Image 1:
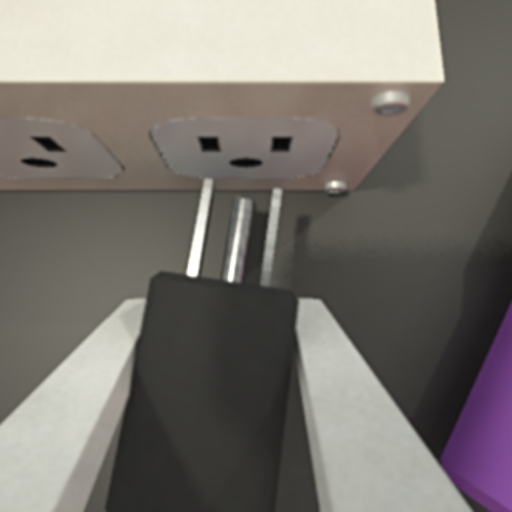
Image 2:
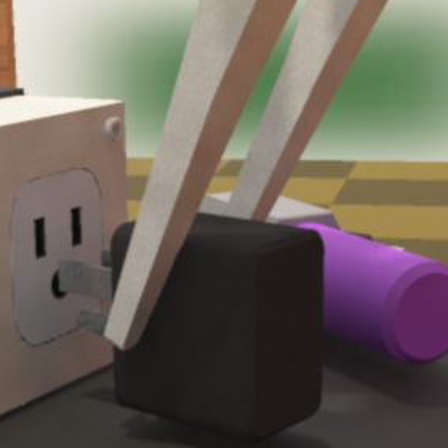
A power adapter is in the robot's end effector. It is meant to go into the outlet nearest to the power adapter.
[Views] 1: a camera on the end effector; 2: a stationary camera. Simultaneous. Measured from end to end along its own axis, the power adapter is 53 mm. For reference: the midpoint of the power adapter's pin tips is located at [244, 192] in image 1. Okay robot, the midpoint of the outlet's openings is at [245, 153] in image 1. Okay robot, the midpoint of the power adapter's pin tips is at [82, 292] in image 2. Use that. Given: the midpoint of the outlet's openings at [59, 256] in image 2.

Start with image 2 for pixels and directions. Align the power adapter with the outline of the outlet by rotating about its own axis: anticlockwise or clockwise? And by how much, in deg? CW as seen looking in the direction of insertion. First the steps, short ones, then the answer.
Across its tip, its midline runs from [81, 254] to [83, 330]
Matched to the outlet, that would run from [81, 254] to [83, 330]
So it's rolled about 0°
So: 0 degrees
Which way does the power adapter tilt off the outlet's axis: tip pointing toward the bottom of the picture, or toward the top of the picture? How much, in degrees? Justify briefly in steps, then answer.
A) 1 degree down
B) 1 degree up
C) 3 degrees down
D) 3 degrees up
Tip at [82, 292]
50 mm back along its center line: [277, 334]
If it were straight, that would be at [297, 322]
The difference has a component of 13.5 px toward the bottom of the picture
At about 5.34 px/mm, that's 13.5 / 5.34 = 2.5 mm
Its back end leans asin(2.5 / 50) = 3° that way, so its tip points toward the top of the picture
So: D
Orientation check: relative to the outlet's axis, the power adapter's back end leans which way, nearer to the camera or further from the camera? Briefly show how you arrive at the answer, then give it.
Tip at [82, 292]
50 mm back along its center line: [277, 334]
If it were straight, that would be at [297, 322]
The difference has a component of 16.1 px nearer to the camera
At about 2.37 px/mm, that's 16.1 / 2.37 = 6.8 mm
Its back end leans asin(6.8 / 50) = 8° that way, so its tip points further from the camera
So: Nearer
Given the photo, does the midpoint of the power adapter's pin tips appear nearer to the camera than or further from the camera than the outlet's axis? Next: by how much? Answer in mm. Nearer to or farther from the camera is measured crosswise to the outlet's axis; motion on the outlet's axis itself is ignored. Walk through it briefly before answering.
Image 2: tip at [82, 292], outlet at [59, 256]
Image 1: tip at [244, 192], outlet at [245, 153]
Let g be the gap along the axis, d the offset away from image 2's camera, and s the offset downward in image 2
s ≈ 6.9 mm
In image 2 it looks 5.6 mm out along the axis: 0.81 g + 0.58 d - 0.01 s = 5.6
In image 1 it looks -0.3 mm across the axis (right is positive): 0.96 d - 0.27 s = -0.3
Solving: g = 5.8 mm, d = 1.6 mm
So: Further, 1.6 mm
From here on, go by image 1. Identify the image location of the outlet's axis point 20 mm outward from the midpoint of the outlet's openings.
[245, 261]
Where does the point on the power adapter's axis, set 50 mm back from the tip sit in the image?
[201, 472]
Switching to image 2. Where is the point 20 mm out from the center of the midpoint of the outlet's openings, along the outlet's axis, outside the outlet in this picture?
[139, 266]
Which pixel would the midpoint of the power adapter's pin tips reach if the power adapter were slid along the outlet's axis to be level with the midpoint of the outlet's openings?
[60, 289]
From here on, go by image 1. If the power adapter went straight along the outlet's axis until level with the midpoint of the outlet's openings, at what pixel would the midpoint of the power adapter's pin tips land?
[244, 164]
